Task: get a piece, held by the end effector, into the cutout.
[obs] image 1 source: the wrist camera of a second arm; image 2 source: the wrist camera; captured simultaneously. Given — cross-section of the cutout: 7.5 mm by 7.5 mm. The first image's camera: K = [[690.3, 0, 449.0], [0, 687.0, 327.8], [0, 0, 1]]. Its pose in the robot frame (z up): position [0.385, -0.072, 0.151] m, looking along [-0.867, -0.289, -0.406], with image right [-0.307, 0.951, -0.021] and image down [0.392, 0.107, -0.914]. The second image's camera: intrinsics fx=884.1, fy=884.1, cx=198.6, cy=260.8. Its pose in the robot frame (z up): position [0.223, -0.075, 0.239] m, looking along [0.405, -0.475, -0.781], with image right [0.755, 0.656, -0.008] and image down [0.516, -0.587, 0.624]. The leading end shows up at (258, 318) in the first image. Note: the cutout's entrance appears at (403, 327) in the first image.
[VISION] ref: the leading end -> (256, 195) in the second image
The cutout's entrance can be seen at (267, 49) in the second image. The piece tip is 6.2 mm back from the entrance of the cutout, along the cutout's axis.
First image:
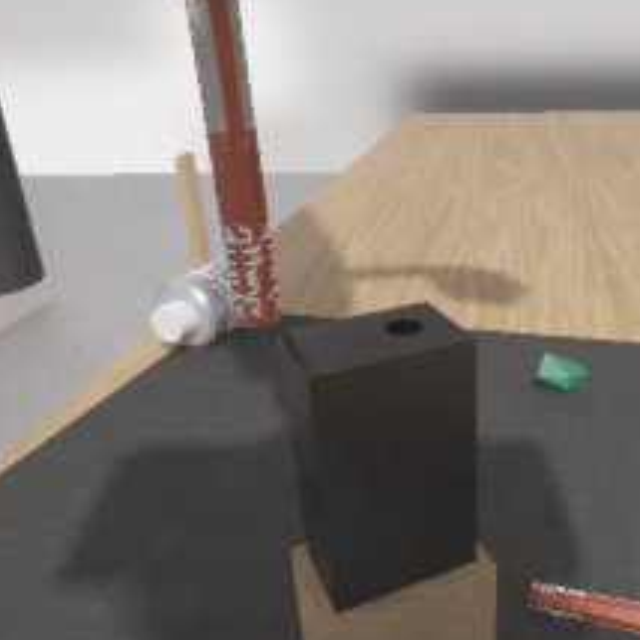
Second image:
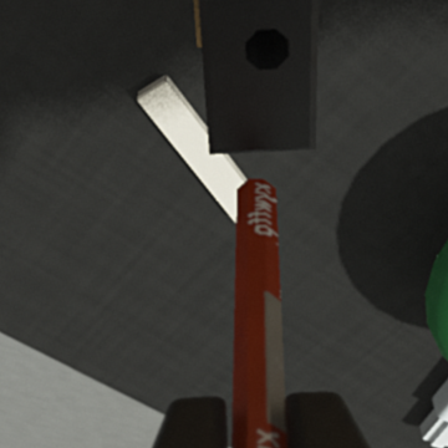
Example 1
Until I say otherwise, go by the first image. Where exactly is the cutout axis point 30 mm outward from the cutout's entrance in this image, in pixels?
(395, 167)
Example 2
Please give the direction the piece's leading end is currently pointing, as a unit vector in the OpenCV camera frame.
[0.03, 0.93, 0.37]
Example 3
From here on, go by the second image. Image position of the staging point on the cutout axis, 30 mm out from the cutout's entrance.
(278, 140)
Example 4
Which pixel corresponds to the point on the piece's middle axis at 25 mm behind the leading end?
(257, 282)
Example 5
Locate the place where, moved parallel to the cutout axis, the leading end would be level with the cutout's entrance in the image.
(255, 176)
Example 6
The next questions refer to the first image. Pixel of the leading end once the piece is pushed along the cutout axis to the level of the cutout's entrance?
(263, 350)
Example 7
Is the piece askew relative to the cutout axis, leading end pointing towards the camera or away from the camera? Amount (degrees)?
2° towards
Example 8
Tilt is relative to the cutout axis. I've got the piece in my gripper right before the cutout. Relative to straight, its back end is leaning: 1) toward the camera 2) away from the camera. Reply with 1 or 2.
2
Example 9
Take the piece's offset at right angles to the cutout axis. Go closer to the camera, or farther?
Farther.
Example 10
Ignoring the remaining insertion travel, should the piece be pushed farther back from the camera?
Yes.
